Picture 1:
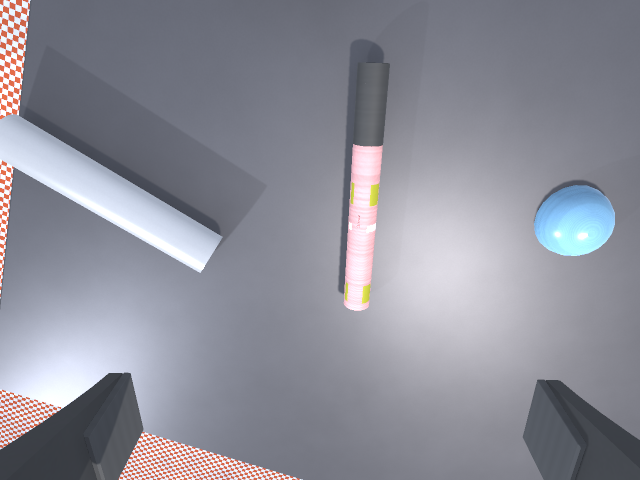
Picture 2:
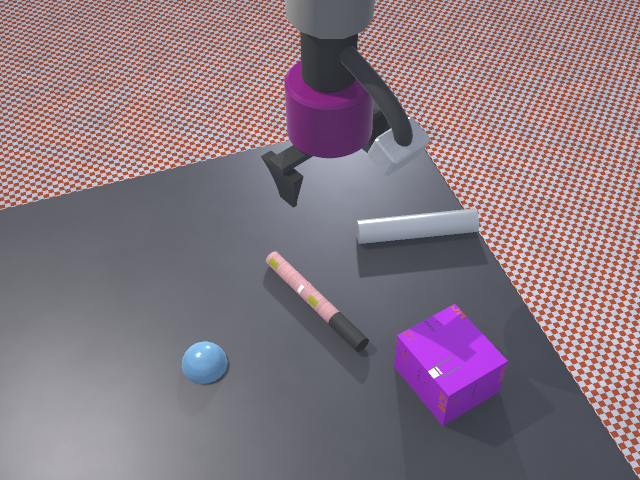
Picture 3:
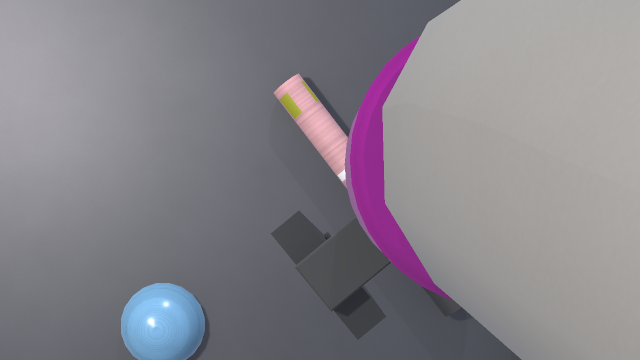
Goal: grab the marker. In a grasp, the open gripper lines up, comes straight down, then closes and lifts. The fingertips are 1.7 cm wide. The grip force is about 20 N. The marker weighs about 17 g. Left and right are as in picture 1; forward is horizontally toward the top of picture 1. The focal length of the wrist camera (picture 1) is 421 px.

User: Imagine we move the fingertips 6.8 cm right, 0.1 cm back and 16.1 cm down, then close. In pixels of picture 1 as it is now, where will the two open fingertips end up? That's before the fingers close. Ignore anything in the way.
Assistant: (375, 193) and (529, 193)

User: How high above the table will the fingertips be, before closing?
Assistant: 0.5 cm

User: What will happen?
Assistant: A finger hits the marker on the way in.

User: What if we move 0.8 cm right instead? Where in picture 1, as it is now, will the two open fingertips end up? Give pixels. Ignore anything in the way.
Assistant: (172, 402) and (564, 409)

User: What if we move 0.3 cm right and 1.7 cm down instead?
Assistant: (176, 352) and (511, 357)
